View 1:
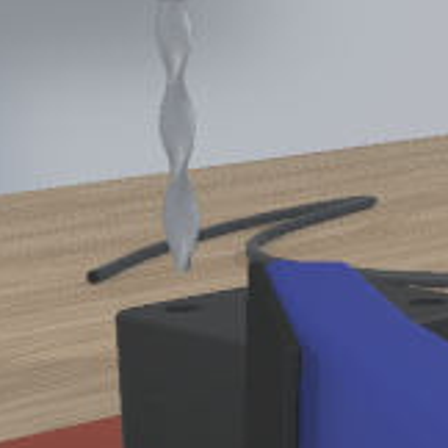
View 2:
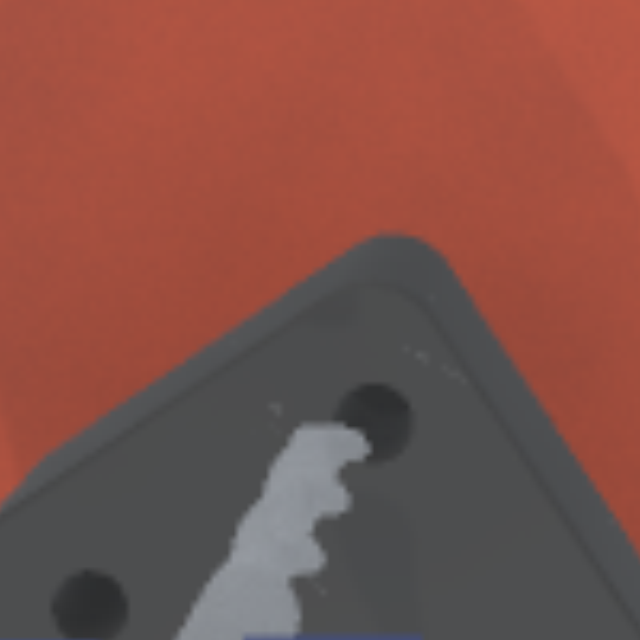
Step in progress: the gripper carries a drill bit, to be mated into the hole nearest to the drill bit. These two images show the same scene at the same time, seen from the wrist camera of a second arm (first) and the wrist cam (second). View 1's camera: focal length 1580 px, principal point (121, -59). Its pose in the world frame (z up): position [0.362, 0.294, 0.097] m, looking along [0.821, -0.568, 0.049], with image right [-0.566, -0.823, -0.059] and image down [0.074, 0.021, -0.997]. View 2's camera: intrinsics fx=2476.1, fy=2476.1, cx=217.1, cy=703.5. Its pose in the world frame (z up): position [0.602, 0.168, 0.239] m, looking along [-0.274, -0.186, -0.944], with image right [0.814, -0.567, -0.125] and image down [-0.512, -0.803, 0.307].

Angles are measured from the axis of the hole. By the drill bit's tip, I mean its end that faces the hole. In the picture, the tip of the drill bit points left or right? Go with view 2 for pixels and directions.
right

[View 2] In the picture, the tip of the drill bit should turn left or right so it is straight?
left

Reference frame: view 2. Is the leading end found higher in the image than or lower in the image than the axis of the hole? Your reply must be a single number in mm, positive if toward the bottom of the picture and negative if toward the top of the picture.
+0.2

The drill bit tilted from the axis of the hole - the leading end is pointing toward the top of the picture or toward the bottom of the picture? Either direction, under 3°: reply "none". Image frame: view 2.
none
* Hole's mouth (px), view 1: (183, 308)
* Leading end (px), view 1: (182, 269)
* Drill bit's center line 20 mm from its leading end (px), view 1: (177, 144)
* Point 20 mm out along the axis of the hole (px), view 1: (175, 184)
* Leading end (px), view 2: (330, 443)
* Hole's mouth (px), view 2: (373, 423)
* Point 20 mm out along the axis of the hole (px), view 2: (354, 481)
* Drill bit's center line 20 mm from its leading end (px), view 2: (298, 511)
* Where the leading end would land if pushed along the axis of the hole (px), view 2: (337, 425)
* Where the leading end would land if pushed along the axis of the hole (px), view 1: (184, 311)
